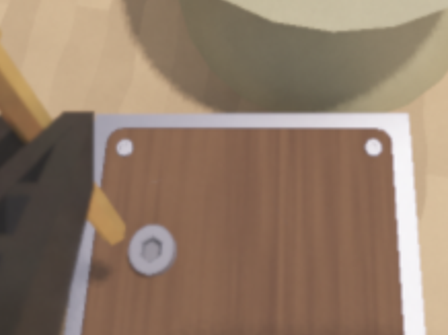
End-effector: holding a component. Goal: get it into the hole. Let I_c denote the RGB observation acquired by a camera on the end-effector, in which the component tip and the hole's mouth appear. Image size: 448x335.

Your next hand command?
Swing the component's rear end 6° down in the image, pivoting on its tip. Move the component 2 mm left and 3 mm up in the image. Then slide it straight in.
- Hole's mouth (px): (150, 248)
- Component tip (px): (114, 232)
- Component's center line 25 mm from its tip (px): (84, 192)
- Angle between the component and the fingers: 38°

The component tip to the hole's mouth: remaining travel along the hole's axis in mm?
Hard to tell from nearly end-on: probably 37 to 59 mm. A look from the side would settle it.
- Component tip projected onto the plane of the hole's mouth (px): (156, 261)
